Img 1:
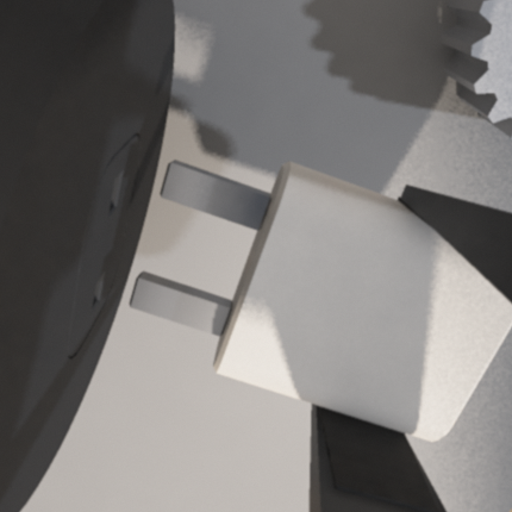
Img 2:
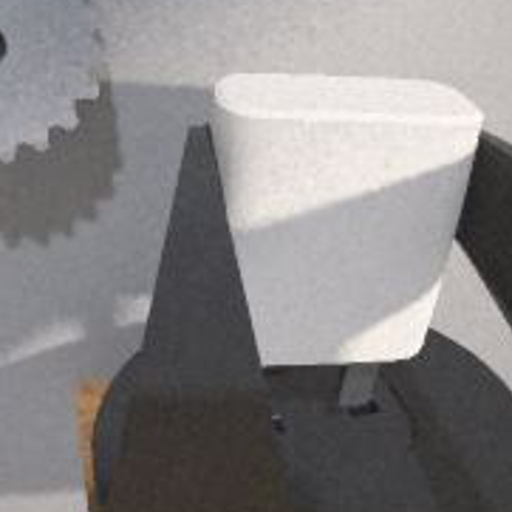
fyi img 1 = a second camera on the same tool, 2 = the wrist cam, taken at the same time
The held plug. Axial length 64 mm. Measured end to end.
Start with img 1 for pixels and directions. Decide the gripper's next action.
Roll the held plug 10 deg anticlockwise, as seen from its back end. Move the held plug 4.3 mm toward the bottom of the picture and 4.5 mm further from the camera. Then guide it straight in.
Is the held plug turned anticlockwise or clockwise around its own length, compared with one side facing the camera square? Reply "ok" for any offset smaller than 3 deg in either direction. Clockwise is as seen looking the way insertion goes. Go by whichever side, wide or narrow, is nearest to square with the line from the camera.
Anticlockwise
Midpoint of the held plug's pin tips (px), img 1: [149, 235]
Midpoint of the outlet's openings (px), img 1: [106, 246]
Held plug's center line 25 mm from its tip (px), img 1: [278, 278]
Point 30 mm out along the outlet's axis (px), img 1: [257, 291]
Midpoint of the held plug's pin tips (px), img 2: [296, 403]
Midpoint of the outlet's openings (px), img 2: [315, 417]
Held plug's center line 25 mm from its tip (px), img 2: [317, 306]
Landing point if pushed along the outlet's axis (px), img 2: [292, 428]
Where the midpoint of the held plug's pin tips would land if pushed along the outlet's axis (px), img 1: [108, 222]
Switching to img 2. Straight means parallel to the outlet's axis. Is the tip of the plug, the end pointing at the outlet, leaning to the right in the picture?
No
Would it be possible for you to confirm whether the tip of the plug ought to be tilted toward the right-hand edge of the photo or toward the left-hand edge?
It ought to be tilted toward the right-hand edge.
